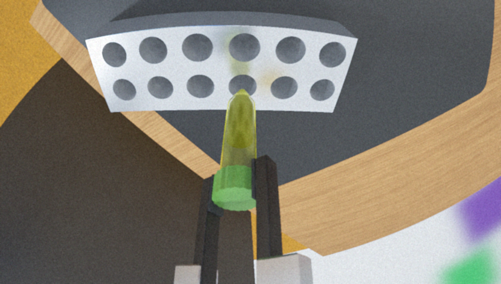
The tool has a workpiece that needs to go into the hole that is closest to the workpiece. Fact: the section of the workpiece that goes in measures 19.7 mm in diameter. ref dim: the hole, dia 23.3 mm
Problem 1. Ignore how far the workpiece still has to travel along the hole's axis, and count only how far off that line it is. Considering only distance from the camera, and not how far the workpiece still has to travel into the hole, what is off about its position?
It is too close to the camera
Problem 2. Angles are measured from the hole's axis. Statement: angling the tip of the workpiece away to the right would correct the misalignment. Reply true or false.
false
